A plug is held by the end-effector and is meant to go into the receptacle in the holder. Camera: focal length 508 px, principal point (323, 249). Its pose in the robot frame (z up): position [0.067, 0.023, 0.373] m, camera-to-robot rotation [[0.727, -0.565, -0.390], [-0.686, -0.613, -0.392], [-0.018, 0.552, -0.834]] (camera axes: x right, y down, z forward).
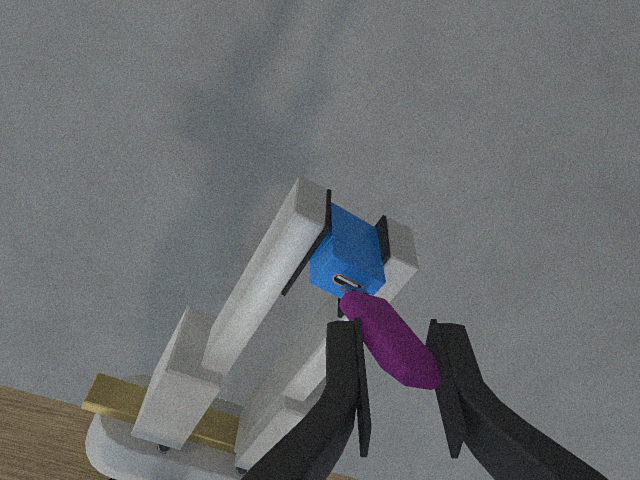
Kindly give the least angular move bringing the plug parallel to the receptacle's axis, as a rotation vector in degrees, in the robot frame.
[-7, -19, -1]
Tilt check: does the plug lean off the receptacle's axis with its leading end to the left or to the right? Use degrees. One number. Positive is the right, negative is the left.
-19
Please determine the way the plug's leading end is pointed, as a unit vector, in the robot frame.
[-0.33, 0.15, -0.93]
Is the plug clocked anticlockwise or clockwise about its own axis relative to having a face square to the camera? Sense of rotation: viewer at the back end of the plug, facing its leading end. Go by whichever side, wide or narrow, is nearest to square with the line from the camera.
Anticlockwise
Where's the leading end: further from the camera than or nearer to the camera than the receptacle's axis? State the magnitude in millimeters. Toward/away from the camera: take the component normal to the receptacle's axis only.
1 mm further
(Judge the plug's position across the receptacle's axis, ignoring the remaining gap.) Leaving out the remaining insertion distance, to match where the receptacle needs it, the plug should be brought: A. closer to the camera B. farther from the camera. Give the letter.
A
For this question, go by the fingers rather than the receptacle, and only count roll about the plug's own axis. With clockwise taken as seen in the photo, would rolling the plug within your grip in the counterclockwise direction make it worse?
No
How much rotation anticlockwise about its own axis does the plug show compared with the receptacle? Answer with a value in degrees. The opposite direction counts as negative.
+7
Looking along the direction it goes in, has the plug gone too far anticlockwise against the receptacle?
Yes
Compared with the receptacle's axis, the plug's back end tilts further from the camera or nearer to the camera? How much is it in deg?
6° nearer
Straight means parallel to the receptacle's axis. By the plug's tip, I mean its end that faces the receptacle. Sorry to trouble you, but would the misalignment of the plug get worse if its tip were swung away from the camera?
Yes
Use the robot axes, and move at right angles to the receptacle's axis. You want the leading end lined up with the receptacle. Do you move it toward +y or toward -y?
+y
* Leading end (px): (353, 290)
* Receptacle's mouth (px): (347, 283)
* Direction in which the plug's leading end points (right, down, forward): [-0.32, -0.42, 0.85]
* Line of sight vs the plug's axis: 38°
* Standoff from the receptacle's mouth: 2 mm
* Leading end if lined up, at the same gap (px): (348, 287)
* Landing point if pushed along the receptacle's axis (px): (352, 286)
